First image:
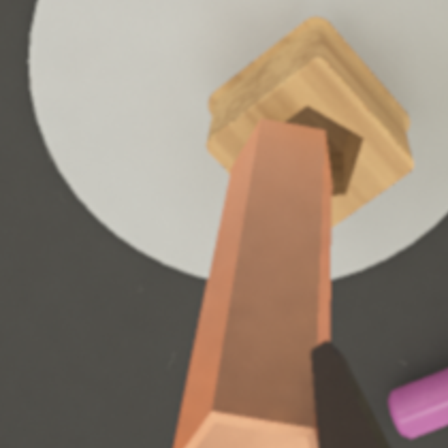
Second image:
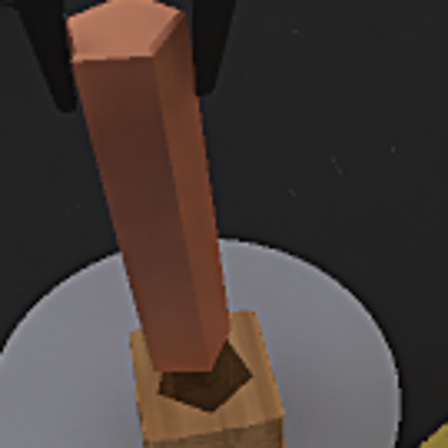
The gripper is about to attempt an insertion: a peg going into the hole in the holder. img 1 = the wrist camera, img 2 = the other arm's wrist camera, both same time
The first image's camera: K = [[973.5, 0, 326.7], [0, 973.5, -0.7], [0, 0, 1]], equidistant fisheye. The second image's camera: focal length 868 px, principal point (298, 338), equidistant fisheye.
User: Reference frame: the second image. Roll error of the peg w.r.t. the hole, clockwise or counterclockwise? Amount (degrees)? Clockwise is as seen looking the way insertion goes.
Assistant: Counterclockwise, 22 deg
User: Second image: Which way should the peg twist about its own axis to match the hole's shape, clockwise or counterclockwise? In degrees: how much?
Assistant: Clockwise, 22 deg
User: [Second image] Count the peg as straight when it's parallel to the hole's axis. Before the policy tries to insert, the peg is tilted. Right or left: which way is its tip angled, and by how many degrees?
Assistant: Right, 3 degrees
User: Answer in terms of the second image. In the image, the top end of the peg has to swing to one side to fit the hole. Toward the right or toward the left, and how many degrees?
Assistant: Toward the right, 3°
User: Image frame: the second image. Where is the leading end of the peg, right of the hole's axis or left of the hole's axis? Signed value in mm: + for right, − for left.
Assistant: -4.1
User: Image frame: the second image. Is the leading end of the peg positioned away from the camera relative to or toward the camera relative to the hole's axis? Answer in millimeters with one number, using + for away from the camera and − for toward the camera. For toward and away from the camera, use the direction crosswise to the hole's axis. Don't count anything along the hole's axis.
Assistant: 6.3
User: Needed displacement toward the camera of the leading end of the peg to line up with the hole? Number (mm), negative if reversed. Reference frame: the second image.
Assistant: 6.3
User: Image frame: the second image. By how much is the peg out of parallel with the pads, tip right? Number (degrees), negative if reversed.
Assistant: 6
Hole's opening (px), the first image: (310, 156)
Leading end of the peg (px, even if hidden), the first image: (285, 160)
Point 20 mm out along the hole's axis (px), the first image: (311, 191)
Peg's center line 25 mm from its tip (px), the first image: (279, 208)
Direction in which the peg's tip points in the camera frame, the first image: [0.01, -0.33, 0.94]
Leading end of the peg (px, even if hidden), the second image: (185, 342)
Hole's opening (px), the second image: (202, 372)
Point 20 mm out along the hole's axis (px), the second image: (198, 332)
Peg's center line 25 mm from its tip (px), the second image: (174, 290)
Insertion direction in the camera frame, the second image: [-0.02, 0.61, 0.79]
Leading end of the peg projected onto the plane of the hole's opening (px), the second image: (188, 357)
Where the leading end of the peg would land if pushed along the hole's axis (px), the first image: (285, 148)
